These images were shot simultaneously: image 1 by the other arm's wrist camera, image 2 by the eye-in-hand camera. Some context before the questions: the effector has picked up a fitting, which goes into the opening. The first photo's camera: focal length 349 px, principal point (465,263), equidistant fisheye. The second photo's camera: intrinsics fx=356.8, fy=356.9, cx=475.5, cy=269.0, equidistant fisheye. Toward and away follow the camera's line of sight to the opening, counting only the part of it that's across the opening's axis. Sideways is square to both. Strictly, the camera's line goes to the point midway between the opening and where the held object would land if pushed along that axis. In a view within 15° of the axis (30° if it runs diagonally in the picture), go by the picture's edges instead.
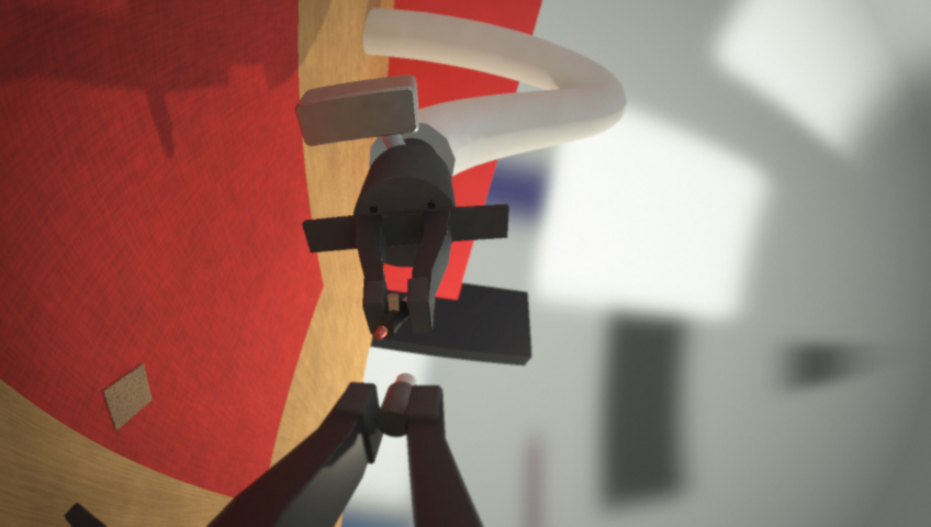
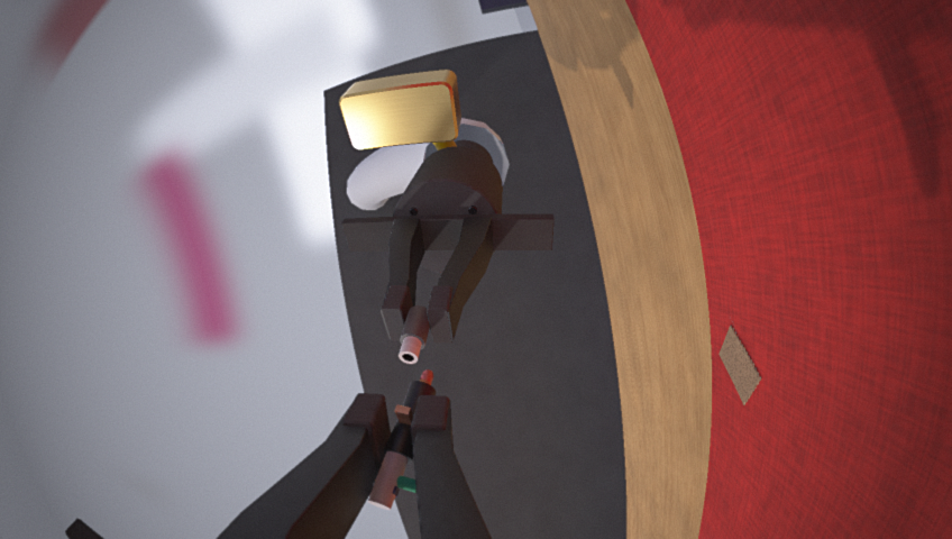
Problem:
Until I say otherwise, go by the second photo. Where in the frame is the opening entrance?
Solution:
(408,357)

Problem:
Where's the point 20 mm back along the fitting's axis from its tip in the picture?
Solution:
(409,424)

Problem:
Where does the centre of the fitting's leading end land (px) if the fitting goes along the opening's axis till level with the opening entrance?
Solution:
(436,340)

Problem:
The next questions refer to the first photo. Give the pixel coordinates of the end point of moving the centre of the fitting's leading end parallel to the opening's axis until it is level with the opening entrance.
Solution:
(367,353)

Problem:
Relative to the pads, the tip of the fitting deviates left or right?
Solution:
Left

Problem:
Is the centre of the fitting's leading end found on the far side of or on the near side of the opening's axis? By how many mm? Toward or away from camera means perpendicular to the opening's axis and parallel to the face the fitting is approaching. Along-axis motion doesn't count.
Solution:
4.3 mm to the near side

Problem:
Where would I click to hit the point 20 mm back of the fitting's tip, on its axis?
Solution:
(394,317)

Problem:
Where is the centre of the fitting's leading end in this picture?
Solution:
(377,335)

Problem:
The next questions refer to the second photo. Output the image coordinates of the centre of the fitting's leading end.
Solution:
(429,371)

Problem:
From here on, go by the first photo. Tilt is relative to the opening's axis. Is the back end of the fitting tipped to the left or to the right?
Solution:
right

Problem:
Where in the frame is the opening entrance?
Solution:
(406,381)

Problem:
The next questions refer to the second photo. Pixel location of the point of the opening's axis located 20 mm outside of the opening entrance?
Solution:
(395,401)

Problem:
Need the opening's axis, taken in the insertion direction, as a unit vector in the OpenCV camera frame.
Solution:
[0.09, -0.60, 0.80]
